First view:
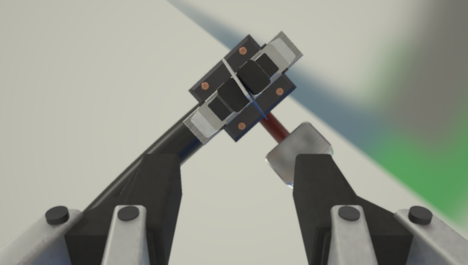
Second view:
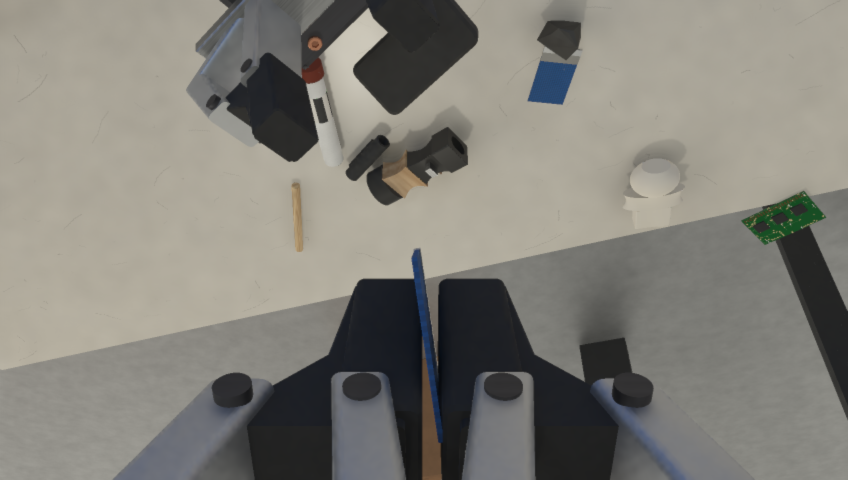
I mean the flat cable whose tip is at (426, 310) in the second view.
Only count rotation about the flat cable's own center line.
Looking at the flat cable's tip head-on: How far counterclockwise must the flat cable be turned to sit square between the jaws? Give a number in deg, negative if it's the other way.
8
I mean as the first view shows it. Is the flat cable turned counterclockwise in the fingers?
No
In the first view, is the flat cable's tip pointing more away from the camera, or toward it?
Toward
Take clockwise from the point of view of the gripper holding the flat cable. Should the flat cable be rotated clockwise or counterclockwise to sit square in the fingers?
Clockwise
